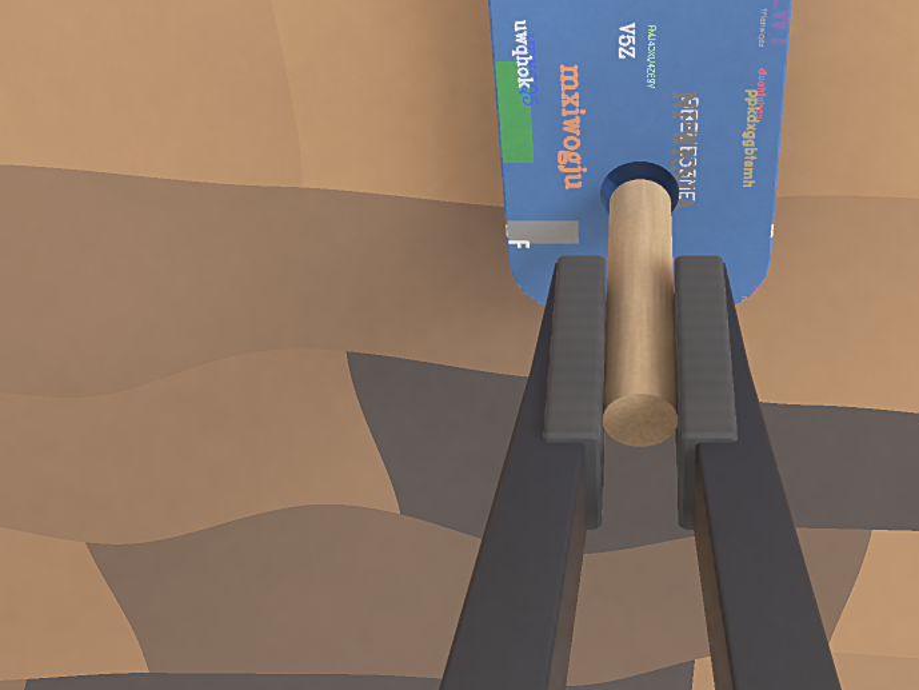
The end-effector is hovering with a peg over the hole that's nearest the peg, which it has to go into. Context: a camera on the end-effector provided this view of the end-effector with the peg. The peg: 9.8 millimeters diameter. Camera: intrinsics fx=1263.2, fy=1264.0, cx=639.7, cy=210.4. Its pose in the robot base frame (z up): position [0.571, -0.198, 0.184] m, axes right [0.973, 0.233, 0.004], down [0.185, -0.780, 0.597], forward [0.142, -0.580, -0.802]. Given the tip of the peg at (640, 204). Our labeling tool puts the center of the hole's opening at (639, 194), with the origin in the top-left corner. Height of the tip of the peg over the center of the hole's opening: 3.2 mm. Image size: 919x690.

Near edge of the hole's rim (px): (639, 161)
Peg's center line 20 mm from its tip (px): (640, 285)
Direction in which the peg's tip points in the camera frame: [0.00, -0.60, 0.80]
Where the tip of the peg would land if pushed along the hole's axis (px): (640, 192)
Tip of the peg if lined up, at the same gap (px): (639, 205)

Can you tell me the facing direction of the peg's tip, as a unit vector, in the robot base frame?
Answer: [0.00, 0.00, -1.00]

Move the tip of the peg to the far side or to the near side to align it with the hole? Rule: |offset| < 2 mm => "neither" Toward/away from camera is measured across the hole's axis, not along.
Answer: neither

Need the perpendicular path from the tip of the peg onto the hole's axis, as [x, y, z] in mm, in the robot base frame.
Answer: [0.0, -0.2, 0.0]

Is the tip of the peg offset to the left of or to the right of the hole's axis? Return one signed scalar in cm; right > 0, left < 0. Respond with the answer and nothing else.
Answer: 0.01
